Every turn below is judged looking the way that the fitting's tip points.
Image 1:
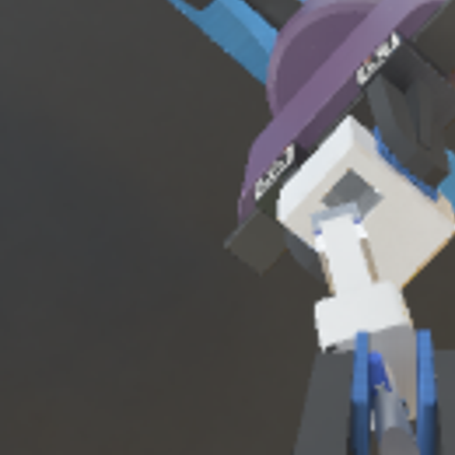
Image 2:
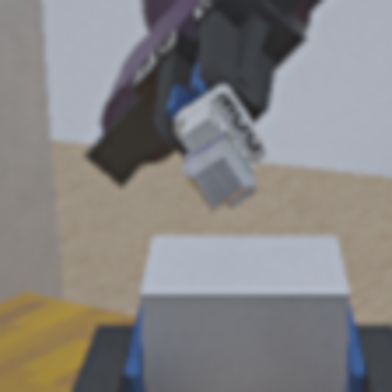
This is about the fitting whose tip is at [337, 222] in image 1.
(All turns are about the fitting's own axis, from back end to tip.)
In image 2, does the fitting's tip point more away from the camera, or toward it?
toward

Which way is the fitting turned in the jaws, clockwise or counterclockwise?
counterclockwise

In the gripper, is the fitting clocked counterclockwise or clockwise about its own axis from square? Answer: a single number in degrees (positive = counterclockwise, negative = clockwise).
13
